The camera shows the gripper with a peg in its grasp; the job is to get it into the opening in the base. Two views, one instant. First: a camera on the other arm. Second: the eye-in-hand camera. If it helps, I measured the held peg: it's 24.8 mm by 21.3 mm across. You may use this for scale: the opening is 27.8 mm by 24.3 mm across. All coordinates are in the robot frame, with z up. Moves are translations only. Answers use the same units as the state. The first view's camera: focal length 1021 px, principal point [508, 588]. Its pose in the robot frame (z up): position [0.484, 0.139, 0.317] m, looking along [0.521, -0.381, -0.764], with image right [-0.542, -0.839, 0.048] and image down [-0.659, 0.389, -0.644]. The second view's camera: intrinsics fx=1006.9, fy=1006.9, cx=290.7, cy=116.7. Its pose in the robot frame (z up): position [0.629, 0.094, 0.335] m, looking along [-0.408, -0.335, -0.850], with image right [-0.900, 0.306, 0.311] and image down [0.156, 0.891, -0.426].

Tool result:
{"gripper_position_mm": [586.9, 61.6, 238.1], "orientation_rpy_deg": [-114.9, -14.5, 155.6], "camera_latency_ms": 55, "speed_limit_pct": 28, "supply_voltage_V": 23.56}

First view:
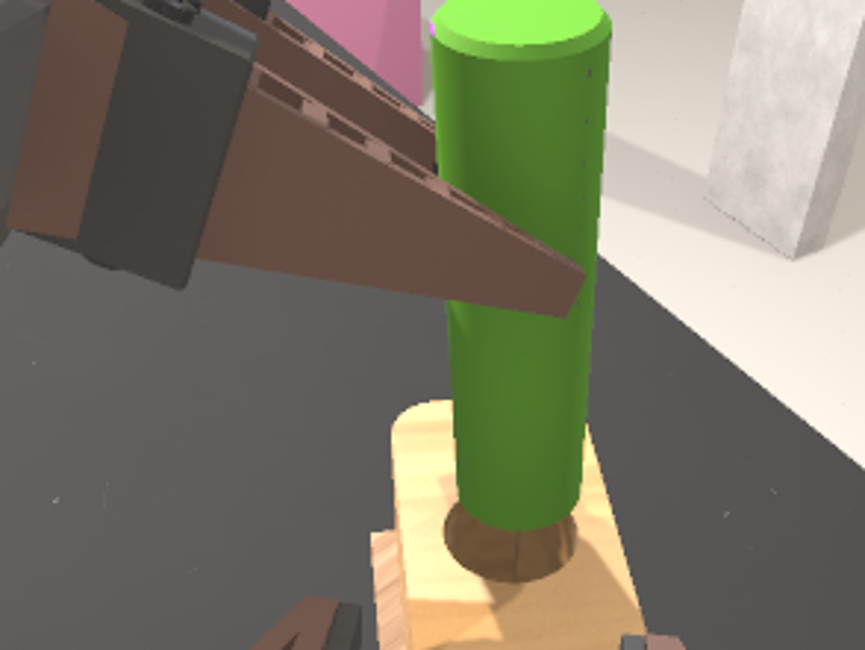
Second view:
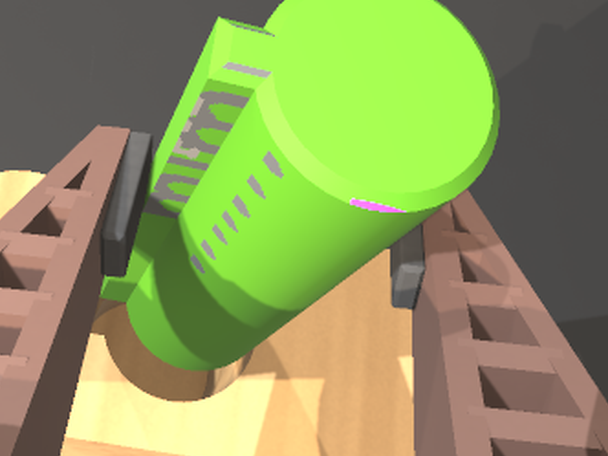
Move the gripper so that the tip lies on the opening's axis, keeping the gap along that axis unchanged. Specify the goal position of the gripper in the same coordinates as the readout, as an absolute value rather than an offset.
[587.3, 62.4, 238.1]
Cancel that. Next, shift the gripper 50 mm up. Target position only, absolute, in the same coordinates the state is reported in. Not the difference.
[586.9, 61.6, 288.1]
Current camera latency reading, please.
55 ms
